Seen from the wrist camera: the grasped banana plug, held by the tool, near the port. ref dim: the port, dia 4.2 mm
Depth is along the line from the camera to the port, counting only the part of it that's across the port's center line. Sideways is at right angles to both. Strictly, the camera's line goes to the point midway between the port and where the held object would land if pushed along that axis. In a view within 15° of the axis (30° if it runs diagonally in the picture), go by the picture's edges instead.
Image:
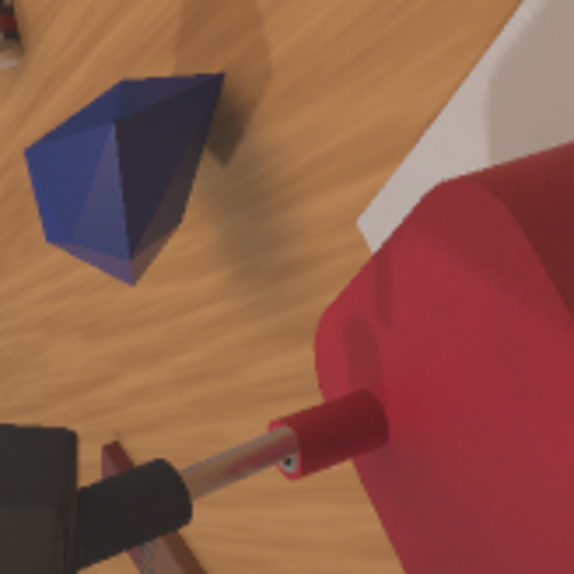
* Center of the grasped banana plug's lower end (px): (293, 439)
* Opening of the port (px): (284, 450)
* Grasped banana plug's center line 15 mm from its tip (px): (192, 483)
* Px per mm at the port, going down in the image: 7.6
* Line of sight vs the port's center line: 65.0 degrees
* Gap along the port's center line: 1.5 mm
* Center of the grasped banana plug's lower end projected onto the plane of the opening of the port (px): (304, 435)
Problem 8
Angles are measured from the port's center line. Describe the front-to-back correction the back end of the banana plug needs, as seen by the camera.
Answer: Leaning away from the camera
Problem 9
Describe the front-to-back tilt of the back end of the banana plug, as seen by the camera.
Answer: Leaning toward the camera
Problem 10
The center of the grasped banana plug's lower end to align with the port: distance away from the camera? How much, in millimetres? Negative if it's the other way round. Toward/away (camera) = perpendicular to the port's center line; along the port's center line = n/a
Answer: +6.9
